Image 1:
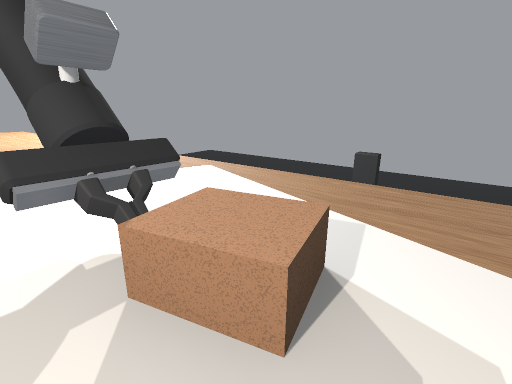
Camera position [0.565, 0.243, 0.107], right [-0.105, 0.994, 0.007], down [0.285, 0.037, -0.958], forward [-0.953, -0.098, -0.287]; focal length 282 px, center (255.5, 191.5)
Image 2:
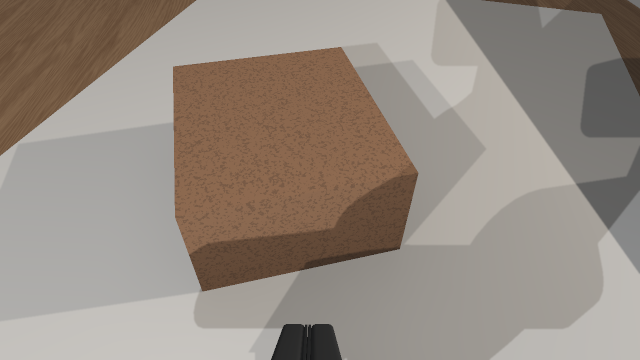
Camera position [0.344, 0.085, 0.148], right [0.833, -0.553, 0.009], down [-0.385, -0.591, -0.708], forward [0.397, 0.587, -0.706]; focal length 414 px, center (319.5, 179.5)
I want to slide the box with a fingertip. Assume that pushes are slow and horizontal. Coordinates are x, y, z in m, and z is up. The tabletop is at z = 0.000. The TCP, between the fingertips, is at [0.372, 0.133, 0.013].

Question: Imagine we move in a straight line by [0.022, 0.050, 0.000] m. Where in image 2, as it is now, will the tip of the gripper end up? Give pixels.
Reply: [289, 224]

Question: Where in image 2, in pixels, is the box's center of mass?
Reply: [280, 153]

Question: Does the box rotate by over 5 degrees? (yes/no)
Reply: no
